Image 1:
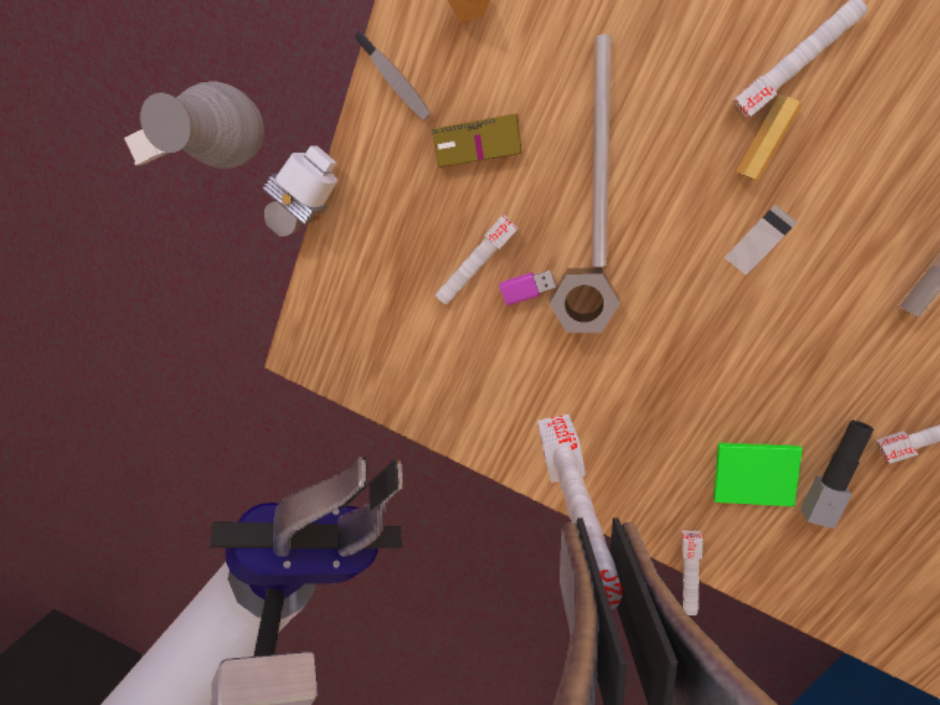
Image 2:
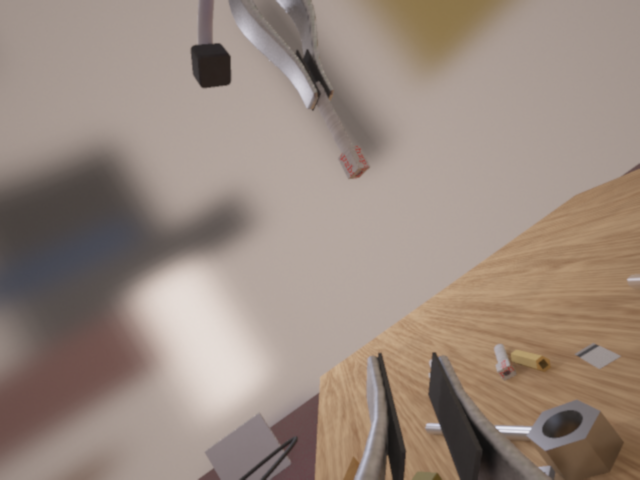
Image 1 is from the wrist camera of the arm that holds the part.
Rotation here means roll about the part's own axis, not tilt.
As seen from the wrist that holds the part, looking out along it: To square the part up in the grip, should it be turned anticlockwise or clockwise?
Clockwise

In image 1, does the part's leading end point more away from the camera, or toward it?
Away
